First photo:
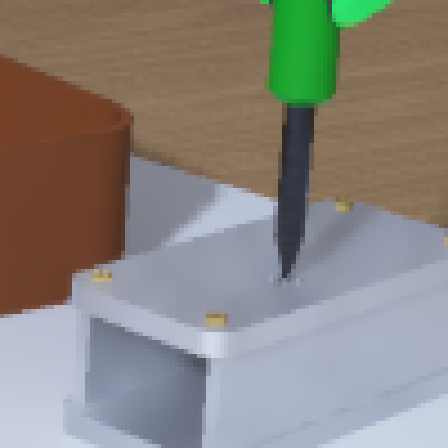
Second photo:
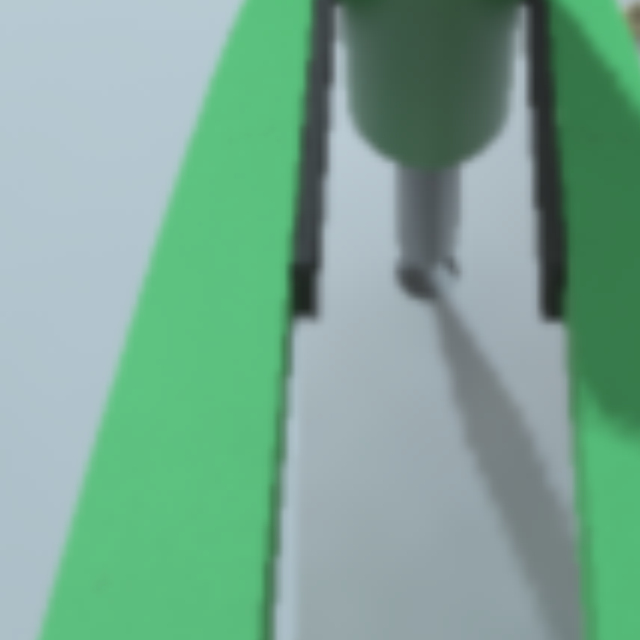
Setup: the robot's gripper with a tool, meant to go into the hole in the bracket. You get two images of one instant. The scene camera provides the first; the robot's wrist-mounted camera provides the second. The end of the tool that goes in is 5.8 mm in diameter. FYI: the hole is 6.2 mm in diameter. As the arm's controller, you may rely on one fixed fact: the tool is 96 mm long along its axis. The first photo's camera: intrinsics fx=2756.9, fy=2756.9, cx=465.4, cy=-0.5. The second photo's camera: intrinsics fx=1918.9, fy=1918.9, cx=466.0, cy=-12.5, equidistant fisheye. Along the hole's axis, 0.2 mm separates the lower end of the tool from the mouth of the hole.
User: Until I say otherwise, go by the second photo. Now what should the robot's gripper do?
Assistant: It's lined up and straight, so push it straight in.
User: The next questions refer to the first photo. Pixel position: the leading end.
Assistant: (285, 279)
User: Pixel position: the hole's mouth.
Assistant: (285, 279)
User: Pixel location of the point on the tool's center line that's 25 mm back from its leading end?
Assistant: (296, 154)
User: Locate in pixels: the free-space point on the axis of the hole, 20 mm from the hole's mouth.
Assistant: (294, 180)
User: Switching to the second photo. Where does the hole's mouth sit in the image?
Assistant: (427, 272)
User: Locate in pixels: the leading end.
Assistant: (426, 270)
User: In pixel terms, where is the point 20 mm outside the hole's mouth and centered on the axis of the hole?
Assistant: (428, 187)
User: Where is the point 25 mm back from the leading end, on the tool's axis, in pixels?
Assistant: (428, 162)
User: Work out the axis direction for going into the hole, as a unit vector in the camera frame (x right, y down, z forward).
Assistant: [-0.02, 0.50, 0.87]
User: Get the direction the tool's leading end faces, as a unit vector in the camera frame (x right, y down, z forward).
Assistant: [-0.02, 0.50, 0.87]
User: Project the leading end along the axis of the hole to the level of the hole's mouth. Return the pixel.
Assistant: (426, 271)
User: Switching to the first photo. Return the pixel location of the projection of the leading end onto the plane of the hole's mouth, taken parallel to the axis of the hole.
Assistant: (285, 280)
